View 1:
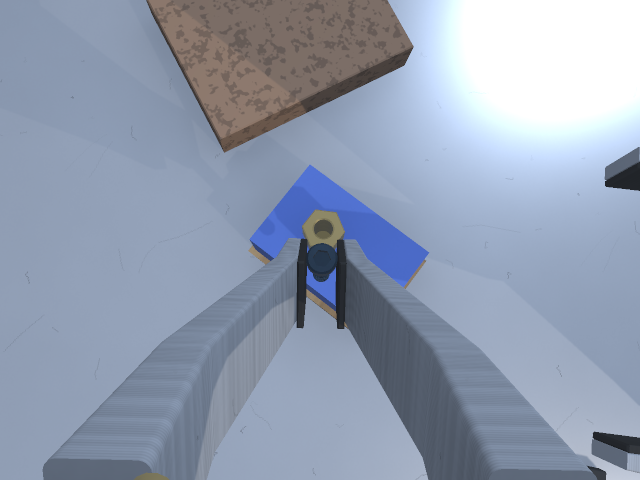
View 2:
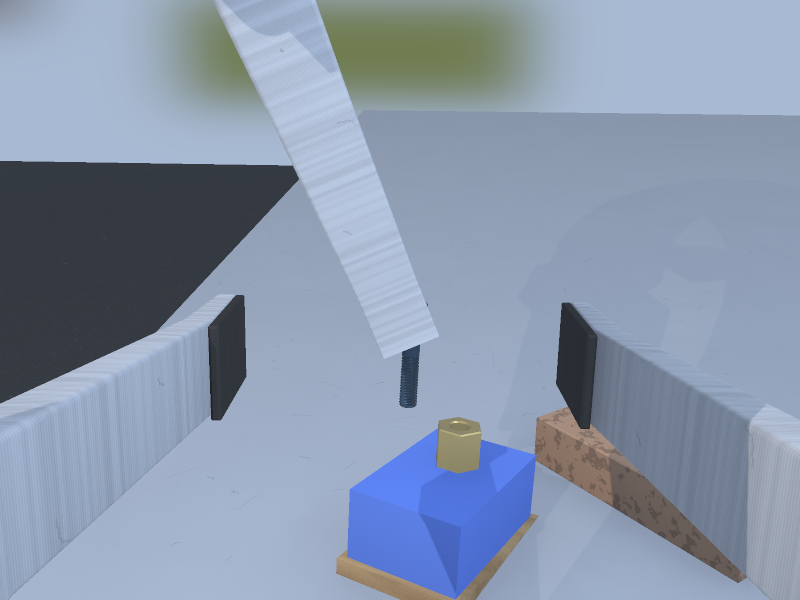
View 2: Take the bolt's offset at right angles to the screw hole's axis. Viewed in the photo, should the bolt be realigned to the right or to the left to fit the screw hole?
Right
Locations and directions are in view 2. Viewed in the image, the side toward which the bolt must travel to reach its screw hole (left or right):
Right
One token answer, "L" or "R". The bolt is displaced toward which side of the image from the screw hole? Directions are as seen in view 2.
L
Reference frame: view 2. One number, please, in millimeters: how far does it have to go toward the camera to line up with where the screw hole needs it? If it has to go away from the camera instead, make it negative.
-2.4 mm
